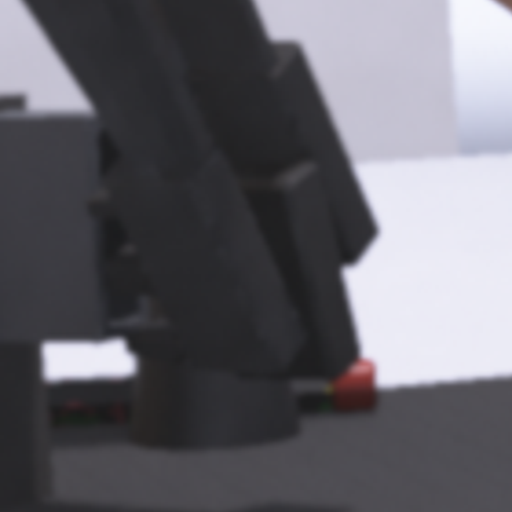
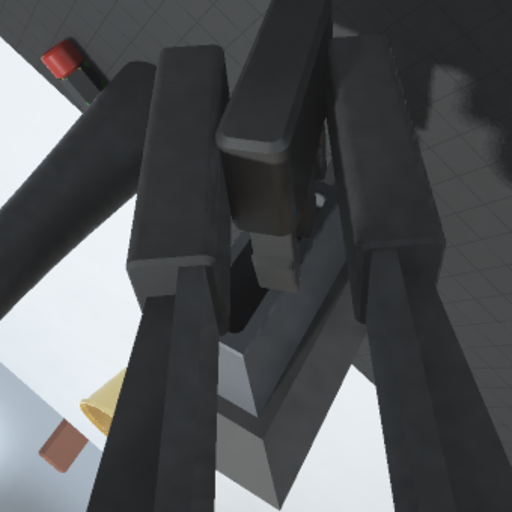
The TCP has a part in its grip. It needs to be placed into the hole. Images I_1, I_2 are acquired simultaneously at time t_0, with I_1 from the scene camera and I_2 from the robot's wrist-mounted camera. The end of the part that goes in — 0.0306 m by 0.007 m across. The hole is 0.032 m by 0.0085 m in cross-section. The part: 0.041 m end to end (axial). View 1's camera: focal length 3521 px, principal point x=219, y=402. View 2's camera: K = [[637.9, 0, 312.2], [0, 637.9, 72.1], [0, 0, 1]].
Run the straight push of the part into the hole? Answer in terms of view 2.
No. Turn the part 17 degrees clockwise, as seen from its tail end. Shift the part 5.6 mm left and 4.6 mm closer to the camera. Then guide it straight in.
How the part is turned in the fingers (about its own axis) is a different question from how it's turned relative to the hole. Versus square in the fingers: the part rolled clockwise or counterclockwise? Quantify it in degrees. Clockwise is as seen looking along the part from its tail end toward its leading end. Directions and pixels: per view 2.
16 degrees clockwise
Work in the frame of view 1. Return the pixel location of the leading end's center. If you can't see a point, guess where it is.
x=118, y=270
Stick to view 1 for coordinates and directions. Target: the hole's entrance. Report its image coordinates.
x=119, y=226
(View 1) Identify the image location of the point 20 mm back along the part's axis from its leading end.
x=218, y=271
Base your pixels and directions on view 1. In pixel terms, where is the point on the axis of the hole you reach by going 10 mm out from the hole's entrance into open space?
x=168, y=226
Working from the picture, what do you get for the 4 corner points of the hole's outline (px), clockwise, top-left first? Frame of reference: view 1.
x=96, y=129, x=128, y=125, x=141, y=320, x=109, y=327
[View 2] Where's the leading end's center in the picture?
x=295, y=223
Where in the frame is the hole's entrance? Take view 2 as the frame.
x=267, y=250
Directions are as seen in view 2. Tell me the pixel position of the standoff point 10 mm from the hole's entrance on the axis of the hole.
x=263, y=217
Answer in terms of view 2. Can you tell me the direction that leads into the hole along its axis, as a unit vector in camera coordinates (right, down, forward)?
[0.03, 0.74, 0.67]
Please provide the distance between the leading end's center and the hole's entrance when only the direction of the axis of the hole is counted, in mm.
0.7
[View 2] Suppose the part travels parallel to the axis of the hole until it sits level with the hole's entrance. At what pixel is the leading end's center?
x=295, y=225
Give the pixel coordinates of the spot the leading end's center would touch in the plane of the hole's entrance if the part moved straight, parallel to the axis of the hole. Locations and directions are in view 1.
x=115, y=270
